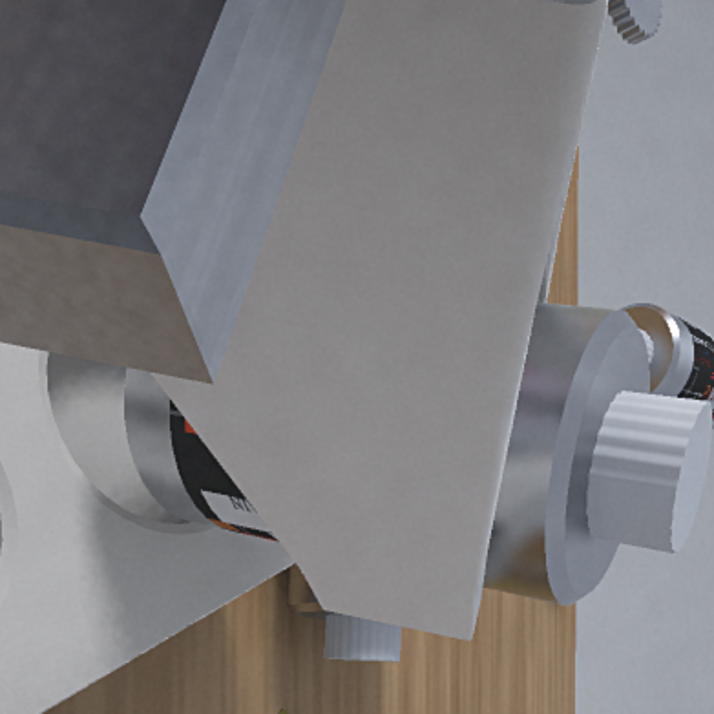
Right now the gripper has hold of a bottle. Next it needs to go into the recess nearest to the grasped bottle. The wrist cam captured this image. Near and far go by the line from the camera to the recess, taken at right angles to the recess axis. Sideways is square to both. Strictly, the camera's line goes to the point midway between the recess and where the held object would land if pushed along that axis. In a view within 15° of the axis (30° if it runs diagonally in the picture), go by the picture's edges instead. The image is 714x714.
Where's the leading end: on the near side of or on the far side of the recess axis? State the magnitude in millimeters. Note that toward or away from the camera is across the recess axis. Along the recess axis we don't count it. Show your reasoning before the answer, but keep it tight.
Leading end at (203, 402), recess at (169, 400)
Gap along the axis ≈ 7.0 mm
Pushed straight in, it lands at (181, 408)
Its miss has a component of 7.8 px to the far side
Scale that way ≈ 4.47 px/mm
Offset = 7.8 / 4.47 = 1.7 mm
Answer: Far side, 1.7 mm
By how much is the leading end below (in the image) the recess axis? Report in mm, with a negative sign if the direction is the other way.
2.0
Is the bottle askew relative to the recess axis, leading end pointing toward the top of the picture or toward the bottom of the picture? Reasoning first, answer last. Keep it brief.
Leading end at (203, 402)
50 mm back along its center line: (453, 441)
If it were straight, that would be at (411, 342)
The difference has a component of 110.1 px toward the bottom of the picture
At about 6.87 px/mm, that's 110.1 / 6.87 = 16.0 mm
Its back end leans asin(16.0 / 50) = 19° that way, so its leading end points toward the top of the picture
Answer: Up
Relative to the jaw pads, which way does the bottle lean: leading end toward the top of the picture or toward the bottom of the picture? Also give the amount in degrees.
Up, 8°
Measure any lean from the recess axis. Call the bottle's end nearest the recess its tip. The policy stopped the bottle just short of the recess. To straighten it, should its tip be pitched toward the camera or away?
Its tip should be pitched away from the camera.
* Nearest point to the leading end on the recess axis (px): (192, 393)
